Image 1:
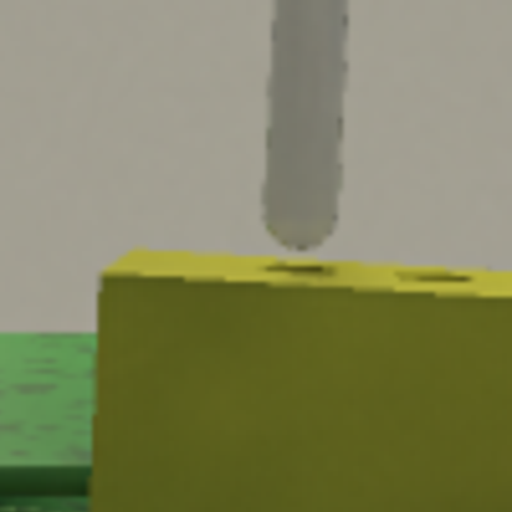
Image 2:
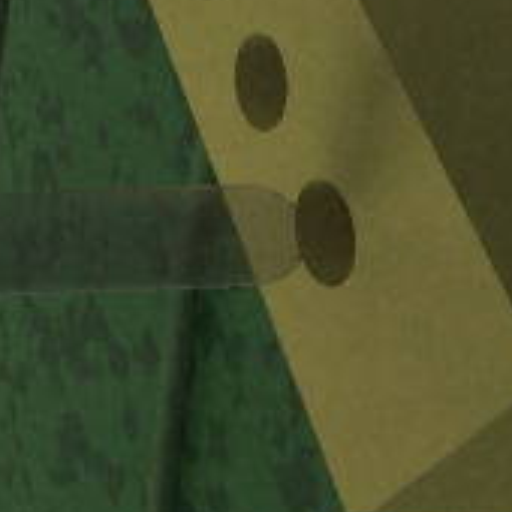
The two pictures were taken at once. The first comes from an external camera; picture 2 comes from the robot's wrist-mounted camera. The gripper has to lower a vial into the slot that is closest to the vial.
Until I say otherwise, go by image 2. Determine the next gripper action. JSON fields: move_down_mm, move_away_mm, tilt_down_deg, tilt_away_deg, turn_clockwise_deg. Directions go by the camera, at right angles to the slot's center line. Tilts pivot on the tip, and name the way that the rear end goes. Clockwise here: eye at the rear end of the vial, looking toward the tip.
{"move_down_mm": 0.1, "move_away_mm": 0.1, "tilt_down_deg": 0, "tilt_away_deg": 0, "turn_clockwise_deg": 0}

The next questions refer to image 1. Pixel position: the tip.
(298, 249)

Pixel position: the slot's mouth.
(298, 269)

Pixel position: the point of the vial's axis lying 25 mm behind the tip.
(310, 17)

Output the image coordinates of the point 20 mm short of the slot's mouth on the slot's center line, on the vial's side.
(307, 84)

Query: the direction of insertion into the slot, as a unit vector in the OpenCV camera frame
[-0.05, 0.98, 0.18]

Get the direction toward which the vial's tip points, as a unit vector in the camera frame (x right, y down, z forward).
[-0.05, 0.98, 0.18]

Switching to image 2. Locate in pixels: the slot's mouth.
(324, 232)

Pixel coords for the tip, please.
(298, 232)

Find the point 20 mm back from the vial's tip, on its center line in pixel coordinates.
(58, 241)

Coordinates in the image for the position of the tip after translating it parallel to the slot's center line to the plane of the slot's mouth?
(324, 231)

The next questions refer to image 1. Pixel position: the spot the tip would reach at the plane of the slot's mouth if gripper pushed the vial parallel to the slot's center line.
(297, 269)
